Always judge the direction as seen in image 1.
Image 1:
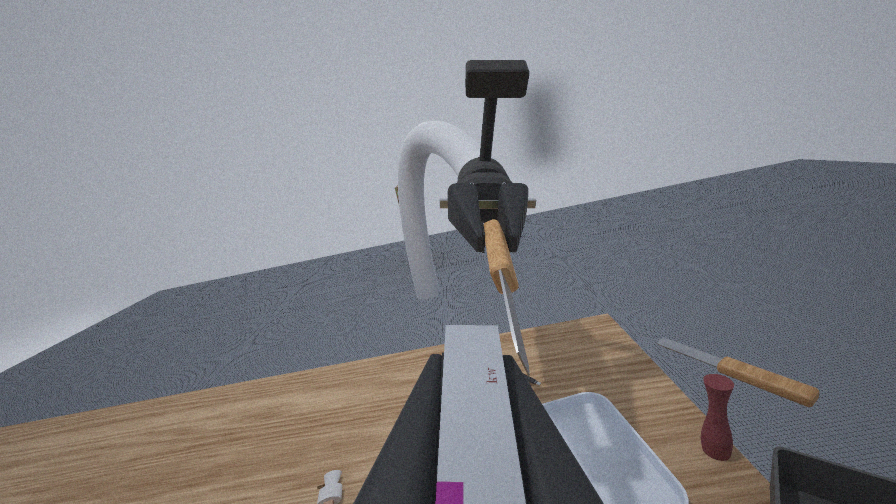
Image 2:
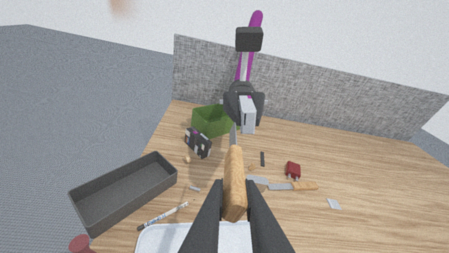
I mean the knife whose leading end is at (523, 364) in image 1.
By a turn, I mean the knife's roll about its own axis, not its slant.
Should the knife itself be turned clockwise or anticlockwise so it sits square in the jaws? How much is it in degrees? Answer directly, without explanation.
Clockwise, 24 degrees
